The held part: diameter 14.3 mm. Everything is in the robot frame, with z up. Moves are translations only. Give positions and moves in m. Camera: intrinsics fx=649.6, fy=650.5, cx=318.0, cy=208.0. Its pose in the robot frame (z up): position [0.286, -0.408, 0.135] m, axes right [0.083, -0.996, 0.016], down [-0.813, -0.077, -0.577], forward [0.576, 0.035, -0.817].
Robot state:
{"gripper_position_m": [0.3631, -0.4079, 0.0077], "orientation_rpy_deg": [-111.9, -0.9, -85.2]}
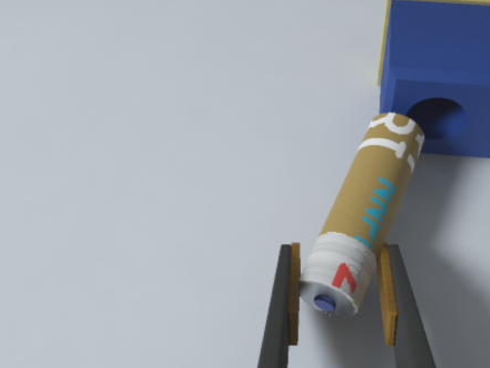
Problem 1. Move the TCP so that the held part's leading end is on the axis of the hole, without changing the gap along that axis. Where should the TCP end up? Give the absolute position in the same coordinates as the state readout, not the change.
[0.3631, -0.4170, 0.0113]
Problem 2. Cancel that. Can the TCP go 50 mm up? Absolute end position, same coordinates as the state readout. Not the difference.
[0.3631, -0.4079, 0.0577]
